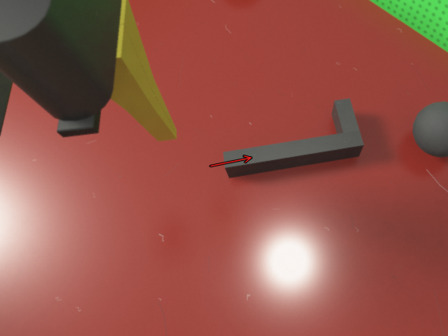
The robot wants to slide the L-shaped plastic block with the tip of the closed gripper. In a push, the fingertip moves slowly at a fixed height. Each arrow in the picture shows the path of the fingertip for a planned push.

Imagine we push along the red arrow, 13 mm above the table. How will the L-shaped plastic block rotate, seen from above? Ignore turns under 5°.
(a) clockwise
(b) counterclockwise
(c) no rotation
c

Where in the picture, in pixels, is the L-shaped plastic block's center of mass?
(305, 146)

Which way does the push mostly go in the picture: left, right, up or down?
right

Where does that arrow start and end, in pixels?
From (210, 166) to (250, 157)
